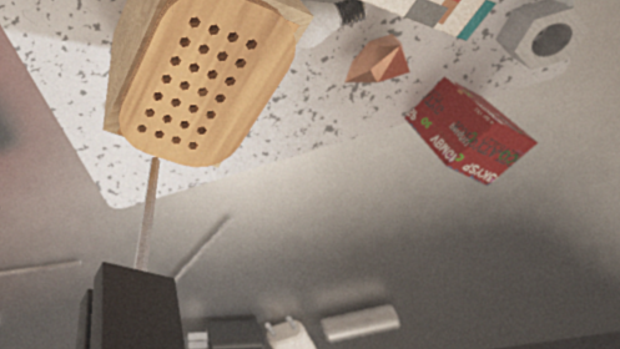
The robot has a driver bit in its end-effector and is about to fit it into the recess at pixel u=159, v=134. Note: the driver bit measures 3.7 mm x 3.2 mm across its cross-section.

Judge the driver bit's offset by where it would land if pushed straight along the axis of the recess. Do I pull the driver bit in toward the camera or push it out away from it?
Pull it in toward the camera, 4.6 mm.

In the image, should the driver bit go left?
No

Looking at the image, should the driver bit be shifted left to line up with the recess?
No

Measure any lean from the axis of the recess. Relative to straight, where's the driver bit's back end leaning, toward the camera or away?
It's leaning toward the camera.

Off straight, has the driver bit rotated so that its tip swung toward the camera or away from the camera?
Away from the camera

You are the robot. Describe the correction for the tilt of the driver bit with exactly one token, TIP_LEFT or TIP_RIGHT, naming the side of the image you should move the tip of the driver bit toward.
TIP_LEFT
